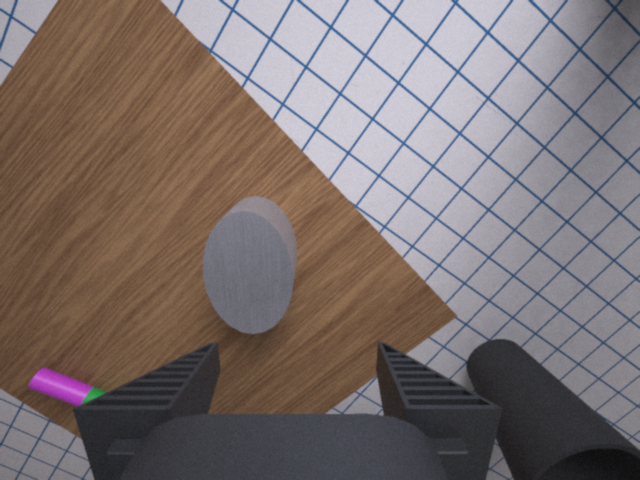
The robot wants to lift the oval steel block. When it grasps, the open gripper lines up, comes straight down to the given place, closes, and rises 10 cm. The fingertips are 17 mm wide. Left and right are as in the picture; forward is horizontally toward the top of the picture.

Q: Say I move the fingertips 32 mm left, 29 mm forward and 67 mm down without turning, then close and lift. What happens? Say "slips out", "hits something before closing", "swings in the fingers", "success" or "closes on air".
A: success

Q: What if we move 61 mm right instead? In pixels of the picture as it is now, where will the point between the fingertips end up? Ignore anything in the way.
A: (417, 355)

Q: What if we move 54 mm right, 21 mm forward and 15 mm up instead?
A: (417, 338)
